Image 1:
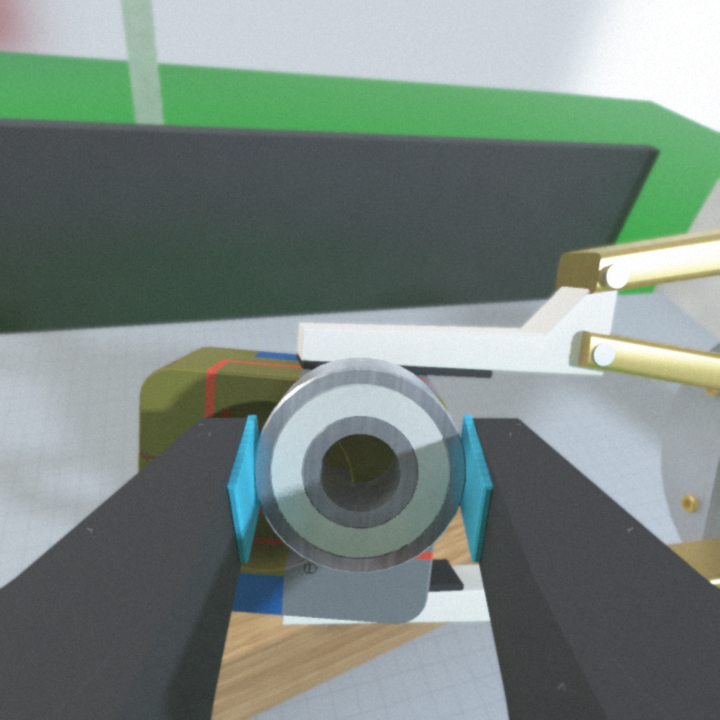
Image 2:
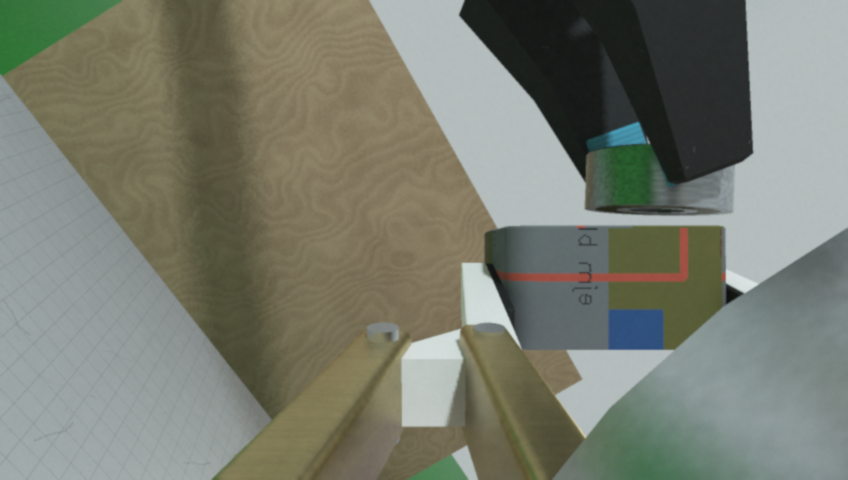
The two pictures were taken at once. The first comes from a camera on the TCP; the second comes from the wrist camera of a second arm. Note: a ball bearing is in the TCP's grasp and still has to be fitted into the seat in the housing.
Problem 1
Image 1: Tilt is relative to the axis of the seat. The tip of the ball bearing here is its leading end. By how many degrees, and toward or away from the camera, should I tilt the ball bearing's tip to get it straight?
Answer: 3 degrees, toward the camera.
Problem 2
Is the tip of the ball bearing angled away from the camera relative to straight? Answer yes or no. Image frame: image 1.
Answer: yes
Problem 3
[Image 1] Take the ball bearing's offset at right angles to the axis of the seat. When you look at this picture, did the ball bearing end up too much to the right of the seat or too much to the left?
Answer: right
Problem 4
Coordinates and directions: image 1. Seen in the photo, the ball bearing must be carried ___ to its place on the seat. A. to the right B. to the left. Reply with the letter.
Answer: B
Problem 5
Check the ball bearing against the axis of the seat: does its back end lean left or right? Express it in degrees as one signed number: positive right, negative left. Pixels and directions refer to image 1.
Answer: -1
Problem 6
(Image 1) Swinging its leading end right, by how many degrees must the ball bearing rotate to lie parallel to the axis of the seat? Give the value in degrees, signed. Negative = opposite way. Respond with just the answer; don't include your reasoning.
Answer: -1
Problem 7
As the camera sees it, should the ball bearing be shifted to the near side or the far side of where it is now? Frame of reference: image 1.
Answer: the far side
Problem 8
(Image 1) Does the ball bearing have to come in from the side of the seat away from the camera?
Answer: No
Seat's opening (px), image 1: [263, 488]
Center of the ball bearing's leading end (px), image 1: [359, 448]
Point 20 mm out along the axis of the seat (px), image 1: [237, 549]
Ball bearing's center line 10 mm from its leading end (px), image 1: [360, 468]
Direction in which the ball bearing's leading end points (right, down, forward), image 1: [-0.01, -0.12, 0.99]
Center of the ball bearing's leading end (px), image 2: [656, 210]
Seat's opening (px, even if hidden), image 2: [591, 230]
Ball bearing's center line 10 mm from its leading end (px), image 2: [658, 163]
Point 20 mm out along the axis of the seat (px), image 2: [591, 145]
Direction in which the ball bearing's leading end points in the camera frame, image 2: [-0.05, 1.00, -0.02]
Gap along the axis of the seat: 3.7 mm
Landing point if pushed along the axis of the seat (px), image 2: [656, 228]
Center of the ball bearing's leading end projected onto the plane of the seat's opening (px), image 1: [359, 441]
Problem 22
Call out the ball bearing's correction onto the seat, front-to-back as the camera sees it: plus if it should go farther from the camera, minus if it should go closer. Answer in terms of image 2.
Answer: +12.0 mm
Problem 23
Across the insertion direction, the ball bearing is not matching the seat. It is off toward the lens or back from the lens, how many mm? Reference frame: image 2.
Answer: Toward the lens, 12.0 mm.
